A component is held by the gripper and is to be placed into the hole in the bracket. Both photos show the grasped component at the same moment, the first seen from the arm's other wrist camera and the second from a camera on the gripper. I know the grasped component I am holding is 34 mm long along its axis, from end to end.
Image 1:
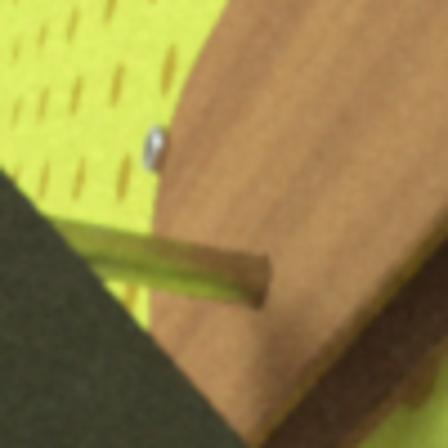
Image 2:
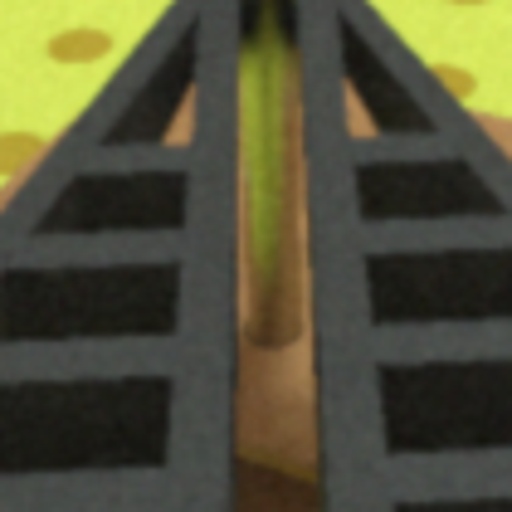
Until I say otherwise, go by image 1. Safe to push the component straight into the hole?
Yes. It's lined up and straight, so guide it straight in.
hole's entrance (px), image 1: (260, 282)
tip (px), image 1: (258, 282)
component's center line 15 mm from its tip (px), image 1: (90, 250)
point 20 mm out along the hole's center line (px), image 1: (34, 239)
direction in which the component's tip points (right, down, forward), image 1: [0.96, 0.22, 0.15]
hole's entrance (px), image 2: (273, 327)
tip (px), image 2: (274, 326)
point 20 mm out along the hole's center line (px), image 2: (269, 118)
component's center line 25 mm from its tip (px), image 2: (269, 61)
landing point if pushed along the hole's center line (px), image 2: (274, 328)
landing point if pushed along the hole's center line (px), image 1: (260, 282)
